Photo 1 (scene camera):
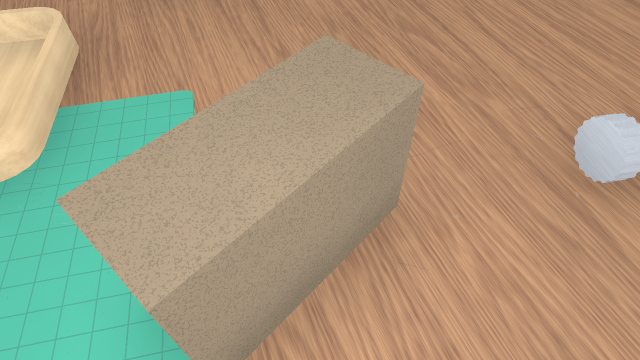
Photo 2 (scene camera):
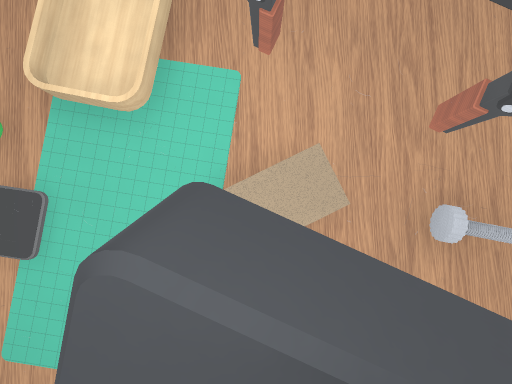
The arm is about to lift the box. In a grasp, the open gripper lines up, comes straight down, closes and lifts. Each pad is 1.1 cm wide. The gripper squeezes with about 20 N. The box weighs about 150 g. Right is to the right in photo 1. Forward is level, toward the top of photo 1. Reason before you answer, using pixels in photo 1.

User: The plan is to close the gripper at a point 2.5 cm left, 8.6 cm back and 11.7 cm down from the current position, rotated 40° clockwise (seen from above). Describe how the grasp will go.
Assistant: Open fingertips: (202, 153) and (342, 274)
Their height above the table: 4.3 cm
Way in: clear.
The fingers overlap it by 4.3 cm from their tips.
Width at the pads: 5.4 cm
Once gripped, the pads press on it head-on.
Weight: about 150 g
Center of mass: (273, 203), 0.4 cm horizontally from the middle of where it's gripped
The pads can hold that.
Answer: It's held firmly, and lifts cleanly.
